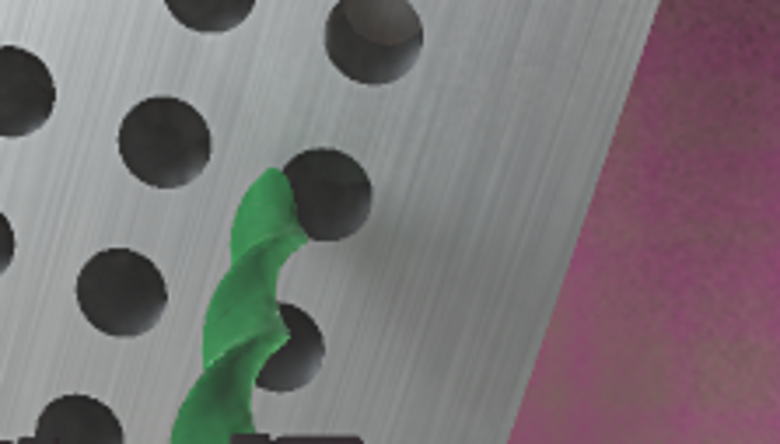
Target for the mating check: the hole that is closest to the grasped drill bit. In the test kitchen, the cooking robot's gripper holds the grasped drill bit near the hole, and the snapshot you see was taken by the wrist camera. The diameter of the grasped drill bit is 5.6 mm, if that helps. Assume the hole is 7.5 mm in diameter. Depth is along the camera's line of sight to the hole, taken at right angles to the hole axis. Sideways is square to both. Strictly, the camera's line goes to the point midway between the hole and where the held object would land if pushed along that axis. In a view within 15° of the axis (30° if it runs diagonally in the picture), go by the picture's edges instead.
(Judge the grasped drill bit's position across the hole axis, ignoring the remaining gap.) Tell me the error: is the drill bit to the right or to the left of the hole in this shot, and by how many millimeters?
To the left, 3.1 millimeters
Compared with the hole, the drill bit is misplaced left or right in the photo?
Left
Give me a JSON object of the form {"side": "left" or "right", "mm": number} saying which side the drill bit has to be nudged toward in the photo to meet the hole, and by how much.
{"side": "right", "mm": 3.1}
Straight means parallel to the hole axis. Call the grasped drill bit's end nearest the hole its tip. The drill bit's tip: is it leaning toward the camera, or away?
toward
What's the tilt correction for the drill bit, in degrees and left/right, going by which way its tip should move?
5° right
